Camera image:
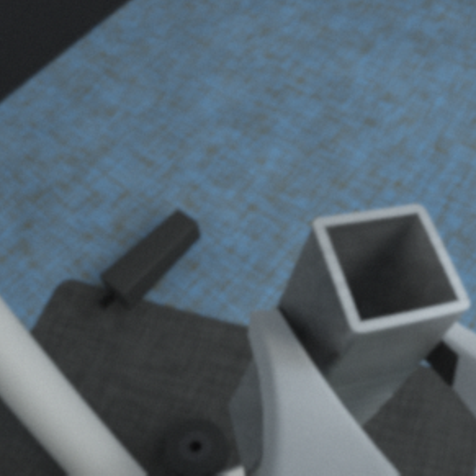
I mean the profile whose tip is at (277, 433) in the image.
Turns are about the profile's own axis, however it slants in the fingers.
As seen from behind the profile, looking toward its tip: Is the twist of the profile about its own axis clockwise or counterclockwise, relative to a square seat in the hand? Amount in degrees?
Counterclockwise, 9°
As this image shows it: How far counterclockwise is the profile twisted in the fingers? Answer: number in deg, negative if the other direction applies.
9
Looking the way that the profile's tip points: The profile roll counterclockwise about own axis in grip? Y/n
Yes
